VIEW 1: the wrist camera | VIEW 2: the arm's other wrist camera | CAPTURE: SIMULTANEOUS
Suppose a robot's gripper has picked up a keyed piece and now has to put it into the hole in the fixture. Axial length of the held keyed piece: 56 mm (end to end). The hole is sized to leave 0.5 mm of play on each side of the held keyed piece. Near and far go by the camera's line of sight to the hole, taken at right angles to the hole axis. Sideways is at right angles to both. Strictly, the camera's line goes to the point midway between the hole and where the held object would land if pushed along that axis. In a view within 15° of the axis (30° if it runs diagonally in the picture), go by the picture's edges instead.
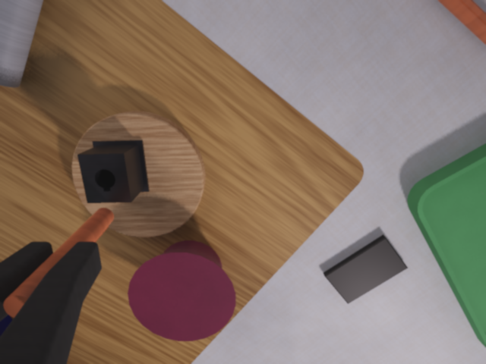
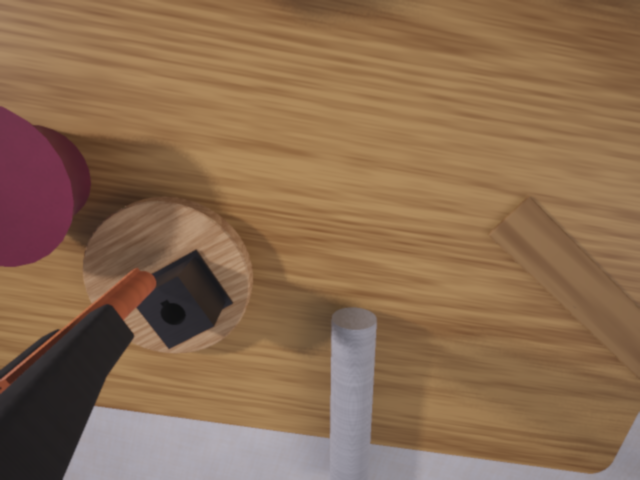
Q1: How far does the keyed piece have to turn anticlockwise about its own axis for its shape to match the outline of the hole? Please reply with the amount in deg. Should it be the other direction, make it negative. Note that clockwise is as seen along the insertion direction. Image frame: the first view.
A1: 2
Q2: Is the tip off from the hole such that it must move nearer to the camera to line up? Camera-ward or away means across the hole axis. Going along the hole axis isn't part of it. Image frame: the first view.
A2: yes
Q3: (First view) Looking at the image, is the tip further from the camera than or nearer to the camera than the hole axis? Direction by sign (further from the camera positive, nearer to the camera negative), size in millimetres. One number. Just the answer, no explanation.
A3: 10
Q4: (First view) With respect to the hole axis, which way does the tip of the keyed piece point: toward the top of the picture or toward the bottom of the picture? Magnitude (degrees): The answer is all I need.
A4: up, 1°
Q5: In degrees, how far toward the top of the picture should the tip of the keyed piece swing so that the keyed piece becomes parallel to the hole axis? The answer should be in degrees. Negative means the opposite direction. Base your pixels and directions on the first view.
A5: -1
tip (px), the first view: (104, 215)
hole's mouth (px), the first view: (105, 179)
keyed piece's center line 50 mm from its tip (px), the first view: (33, 292)
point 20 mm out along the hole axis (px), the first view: (81, 195)
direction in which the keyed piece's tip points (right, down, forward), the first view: [-0.03, -0.33, 0.94]
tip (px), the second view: (144, 281)
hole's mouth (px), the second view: (173, 314)
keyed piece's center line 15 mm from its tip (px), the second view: (121, 303)
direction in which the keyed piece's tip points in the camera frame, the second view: [0.03, -0.32, 0.95]
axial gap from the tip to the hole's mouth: 4 mm
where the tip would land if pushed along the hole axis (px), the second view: (148, 276)
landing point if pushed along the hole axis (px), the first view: (108, 212)
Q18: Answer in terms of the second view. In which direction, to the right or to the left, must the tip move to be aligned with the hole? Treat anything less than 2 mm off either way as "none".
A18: right
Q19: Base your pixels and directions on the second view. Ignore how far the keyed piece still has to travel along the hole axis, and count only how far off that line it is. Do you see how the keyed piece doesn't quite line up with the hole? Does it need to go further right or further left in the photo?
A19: It needs to go further right.
